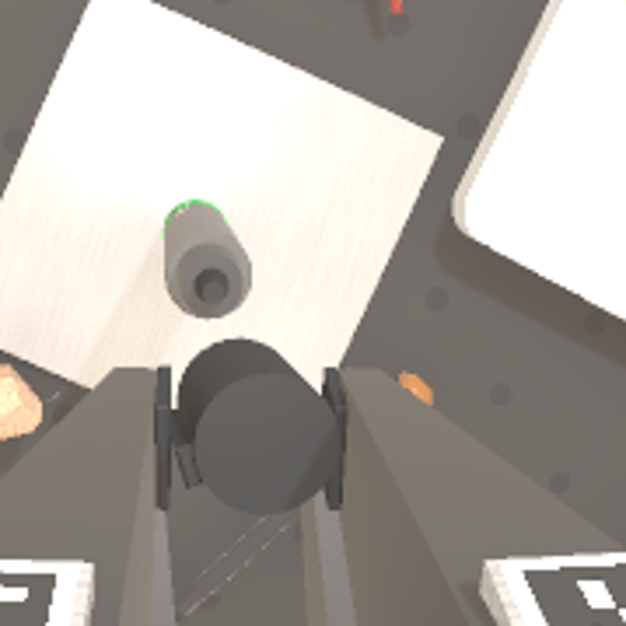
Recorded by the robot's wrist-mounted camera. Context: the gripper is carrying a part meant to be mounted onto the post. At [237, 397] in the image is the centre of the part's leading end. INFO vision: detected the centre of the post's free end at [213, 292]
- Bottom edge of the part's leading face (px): [237, 456]
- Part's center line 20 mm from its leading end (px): [255, 425]
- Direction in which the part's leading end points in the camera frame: [-0.10, -0.04, 0.99]

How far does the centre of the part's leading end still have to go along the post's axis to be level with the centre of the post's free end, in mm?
Hard to tell from nearly end-on: probably 40 to 65 mm. A side view would settle it.
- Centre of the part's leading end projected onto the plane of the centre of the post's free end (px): [218, 327]
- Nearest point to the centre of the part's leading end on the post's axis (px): [231, 351]

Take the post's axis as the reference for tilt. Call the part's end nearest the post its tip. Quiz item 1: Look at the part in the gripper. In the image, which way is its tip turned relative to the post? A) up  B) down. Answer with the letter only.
B

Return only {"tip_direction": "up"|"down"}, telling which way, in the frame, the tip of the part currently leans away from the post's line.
{"tip_direction": "down"}

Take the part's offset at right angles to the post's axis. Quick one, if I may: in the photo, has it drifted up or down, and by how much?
Down, 7.6 mm

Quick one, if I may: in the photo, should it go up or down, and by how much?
Up, 7.6 mm
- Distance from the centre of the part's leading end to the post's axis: 7.7 mm
